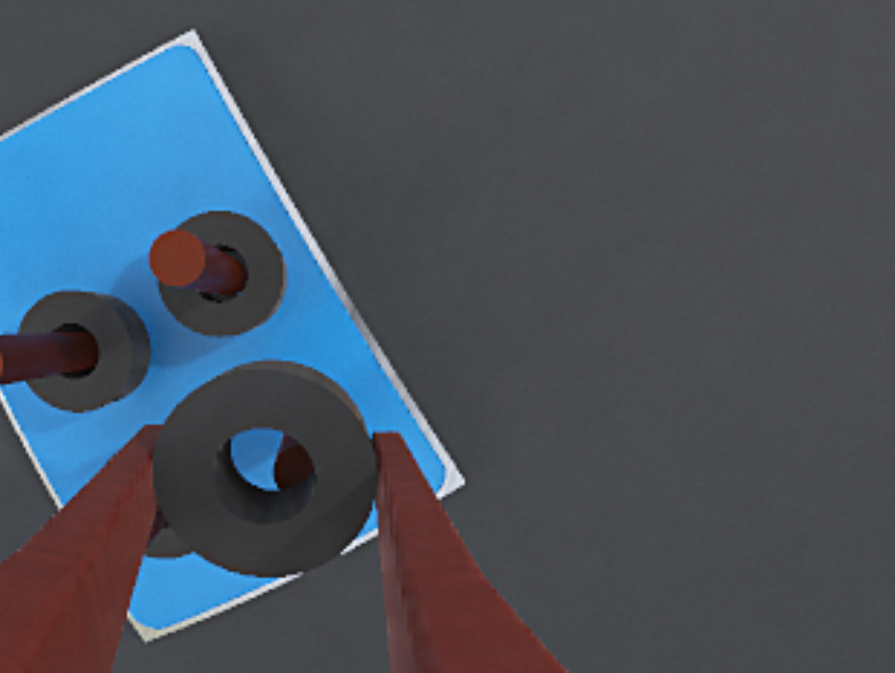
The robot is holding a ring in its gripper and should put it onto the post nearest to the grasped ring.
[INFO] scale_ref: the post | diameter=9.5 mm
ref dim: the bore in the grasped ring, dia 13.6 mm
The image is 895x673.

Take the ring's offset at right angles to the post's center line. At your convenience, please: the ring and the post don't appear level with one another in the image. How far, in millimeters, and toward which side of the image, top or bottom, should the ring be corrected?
Toward the bottom, 4.1 mm
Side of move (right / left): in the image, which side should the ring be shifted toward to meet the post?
Right
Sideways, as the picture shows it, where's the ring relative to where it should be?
Too far left
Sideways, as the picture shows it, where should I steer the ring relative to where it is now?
Further right
